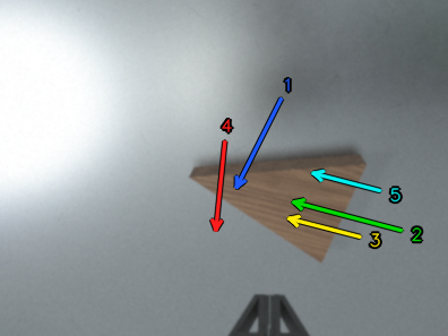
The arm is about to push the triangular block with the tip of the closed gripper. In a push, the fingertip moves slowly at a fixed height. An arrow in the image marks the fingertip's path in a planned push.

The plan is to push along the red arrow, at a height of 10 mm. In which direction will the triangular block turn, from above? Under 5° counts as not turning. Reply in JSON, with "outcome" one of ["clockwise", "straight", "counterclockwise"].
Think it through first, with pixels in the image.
The push goes from (224, 141) to (215, 229).
In the image, it goes mostly down.
The center of mass is at (292, 198).
The push's line passes left of the center of mass.
Pushing down, left of the center of mass, turns it counterclockwise.
Answer: {"outcome": "counterclockwise"}
